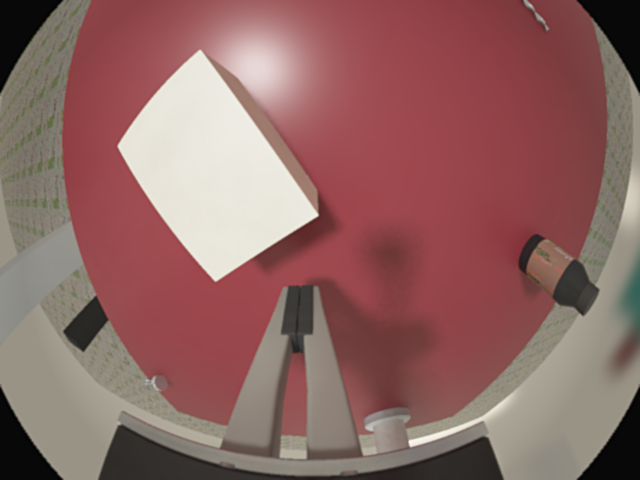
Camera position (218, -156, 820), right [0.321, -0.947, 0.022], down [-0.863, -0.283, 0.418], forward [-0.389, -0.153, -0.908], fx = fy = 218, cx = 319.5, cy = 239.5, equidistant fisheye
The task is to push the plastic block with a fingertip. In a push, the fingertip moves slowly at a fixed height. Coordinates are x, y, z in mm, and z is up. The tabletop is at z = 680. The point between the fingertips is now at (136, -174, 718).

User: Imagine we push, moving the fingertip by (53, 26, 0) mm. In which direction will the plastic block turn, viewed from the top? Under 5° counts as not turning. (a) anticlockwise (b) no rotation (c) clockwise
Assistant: a

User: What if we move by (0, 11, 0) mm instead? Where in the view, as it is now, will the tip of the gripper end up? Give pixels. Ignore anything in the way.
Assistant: (283, 290)

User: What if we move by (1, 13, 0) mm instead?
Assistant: (280, 288)

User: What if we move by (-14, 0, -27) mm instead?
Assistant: (297, 286)

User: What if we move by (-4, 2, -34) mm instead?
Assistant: (299, 269)

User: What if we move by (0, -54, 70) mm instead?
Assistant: (410, 409)

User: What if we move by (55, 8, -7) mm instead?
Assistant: (317, 202)
